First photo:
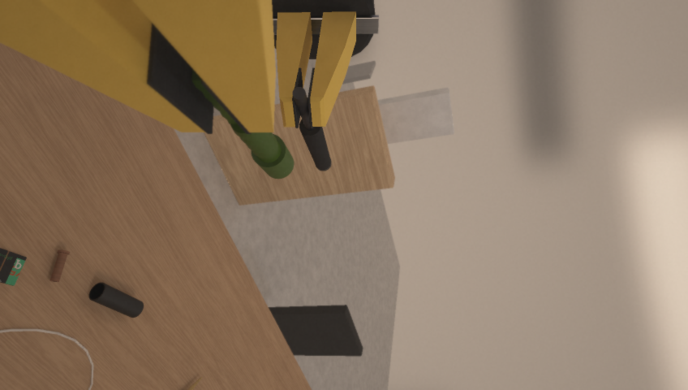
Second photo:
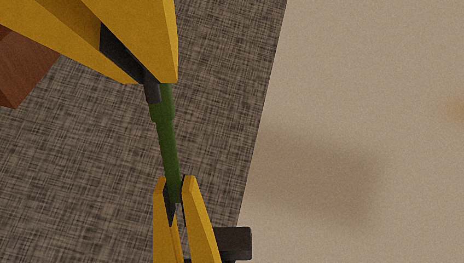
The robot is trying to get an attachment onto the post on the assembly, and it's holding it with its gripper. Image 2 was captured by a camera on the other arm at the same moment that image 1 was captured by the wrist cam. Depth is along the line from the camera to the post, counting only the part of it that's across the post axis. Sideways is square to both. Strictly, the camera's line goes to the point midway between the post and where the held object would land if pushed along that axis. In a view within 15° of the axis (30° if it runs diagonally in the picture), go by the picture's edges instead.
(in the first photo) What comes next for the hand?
Move the attachment 23.4 mm right and 27.3 mm away from the camera. Then push it straight on.

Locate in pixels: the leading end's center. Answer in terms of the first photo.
[278, 164]

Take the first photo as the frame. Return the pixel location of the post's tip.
[299, 93]

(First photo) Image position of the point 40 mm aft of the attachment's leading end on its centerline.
[258, 137]

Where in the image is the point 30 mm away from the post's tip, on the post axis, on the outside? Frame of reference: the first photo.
[288, 63]

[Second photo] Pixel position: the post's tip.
[154, 100]

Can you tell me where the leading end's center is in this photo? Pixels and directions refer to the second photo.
[157, 78]

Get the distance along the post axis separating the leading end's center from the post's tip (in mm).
3.0 mm

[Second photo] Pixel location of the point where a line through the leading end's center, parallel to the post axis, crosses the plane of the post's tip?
[156, 73]

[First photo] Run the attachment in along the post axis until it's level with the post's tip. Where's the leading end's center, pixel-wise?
[280, 165]
